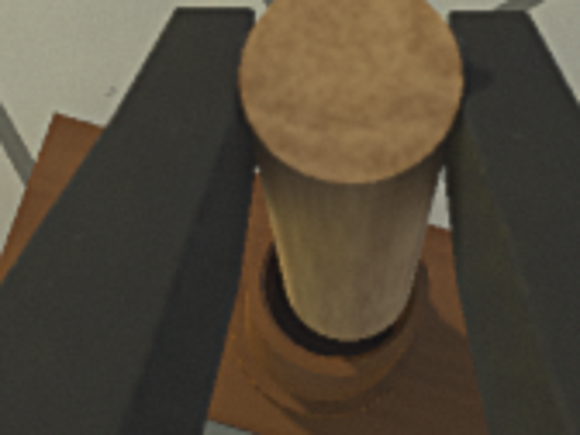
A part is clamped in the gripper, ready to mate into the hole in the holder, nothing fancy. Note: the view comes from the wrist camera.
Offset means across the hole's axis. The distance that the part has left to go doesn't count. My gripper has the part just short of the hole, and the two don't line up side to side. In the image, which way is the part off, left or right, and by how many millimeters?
Right, 1.1 mm
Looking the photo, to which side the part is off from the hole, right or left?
Right
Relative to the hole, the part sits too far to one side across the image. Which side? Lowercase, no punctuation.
right
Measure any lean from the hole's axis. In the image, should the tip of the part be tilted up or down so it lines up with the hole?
down
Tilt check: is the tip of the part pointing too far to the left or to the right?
right
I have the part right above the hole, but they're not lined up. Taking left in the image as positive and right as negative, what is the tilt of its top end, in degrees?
4.4°
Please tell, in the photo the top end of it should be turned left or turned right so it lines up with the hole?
right
